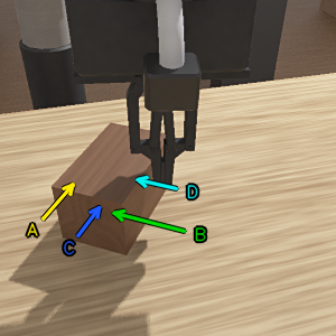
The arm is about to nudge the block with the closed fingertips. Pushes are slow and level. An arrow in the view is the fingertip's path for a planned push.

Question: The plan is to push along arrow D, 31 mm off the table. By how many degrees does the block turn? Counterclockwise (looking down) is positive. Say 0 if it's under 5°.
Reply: 12
